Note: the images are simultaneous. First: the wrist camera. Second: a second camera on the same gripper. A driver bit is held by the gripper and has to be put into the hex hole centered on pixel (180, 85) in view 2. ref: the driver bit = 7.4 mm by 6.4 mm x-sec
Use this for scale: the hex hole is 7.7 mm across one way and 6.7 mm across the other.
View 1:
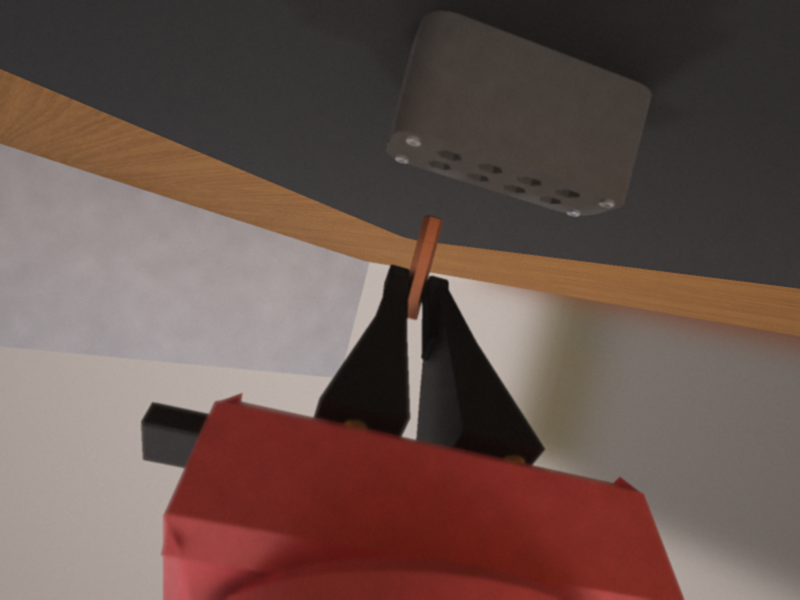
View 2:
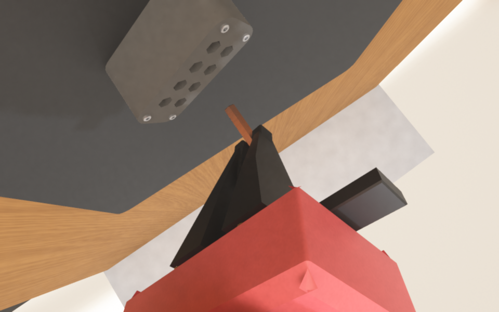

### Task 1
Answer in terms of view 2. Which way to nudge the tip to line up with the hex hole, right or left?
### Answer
left
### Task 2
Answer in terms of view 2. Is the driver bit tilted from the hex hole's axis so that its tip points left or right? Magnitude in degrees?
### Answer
0°
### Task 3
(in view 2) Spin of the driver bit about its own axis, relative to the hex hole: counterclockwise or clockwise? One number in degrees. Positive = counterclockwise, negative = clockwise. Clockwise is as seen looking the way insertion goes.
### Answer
1
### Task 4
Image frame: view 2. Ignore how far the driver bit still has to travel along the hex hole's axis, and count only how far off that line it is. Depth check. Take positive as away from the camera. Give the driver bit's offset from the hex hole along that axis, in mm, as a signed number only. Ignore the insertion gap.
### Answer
+37.7
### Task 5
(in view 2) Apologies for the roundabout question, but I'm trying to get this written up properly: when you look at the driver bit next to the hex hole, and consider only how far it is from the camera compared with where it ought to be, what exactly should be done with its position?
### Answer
Move it closer to the camera
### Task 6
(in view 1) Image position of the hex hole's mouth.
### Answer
[490, 168]
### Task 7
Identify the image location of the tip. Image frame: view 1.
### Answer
[433, 217]
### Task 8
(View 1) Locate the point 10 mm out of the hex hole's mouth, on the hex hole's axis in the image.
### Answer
[481, 203]
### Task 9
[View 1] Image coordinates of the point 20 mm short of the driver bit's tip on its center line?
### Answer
[419, 272]
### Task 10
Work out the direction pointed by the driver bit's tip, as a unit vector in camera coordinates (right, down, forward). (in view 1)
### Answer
[0.26, -0.97, 0.00]
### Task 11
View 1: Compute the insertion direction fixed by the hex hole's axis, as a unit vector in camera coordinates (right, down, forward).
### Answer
[0.25, -0.97, 0.00]
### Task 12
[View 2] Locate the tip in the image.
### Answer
[229, 107]
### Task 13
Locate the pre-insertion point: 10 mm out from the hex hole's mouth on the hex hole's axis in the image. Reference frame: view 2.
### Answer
[191, 102]
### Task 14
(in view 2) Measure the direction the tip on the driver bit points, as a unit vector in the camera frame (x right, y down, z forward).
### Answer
[-0.56, -0.81, 0.15]
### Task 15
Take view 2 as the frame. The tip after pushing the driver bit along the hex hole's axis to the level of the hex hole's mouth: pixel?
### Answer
[220, 94]
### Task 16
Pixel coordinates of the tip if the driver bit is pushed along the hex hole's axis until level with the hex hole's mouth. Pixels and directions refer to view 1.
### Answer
[440, 191]
